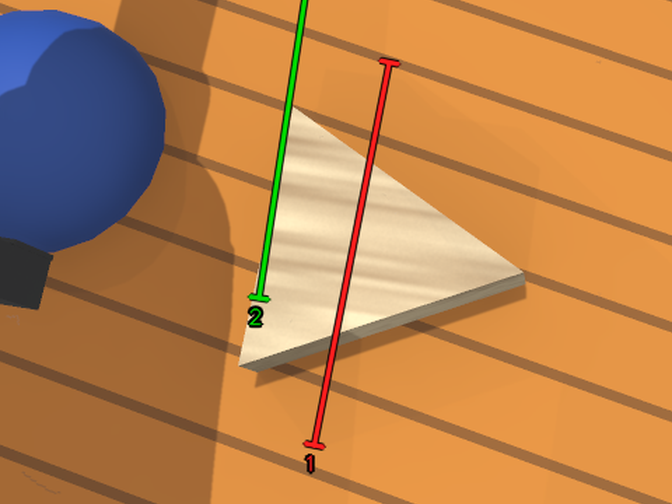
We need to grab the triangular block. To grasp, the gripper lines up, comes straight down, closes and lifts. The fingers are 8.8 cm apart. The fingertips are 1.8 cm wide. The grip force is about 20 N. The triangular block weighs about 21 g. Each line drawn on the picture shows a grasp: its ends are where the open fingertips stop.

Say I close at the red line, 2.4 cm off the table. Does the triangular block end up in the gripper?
No.
